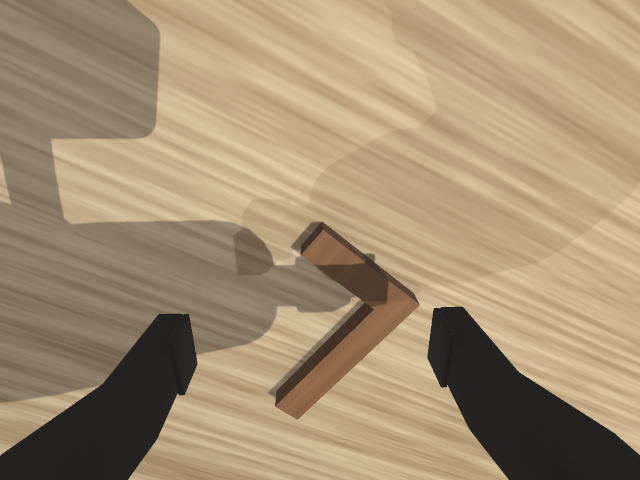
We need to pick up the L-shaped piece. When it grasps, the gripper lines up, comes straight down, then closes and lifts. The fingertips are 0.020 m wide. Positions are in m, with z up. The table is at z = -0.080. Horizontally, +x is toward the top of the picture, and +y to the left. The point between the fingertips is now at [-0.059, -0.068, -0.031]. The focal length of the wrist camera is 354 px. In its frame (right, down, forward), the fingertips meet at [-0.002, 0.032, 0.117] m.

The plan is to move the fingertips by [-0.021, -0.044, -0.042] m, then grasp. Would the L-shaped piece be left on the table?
No.

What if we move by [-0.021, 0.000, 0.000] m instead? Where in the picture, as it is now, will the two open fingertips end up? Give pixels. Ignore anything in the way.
[202, 389] and [422, 382]

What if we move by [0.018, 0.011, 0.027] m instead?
[103, 348] and [430, 340]

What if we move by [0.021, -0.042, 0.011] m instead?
[323, 300] and [595, 294]

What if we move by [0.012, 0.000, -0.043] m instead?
[220, 252] and [401, 248]
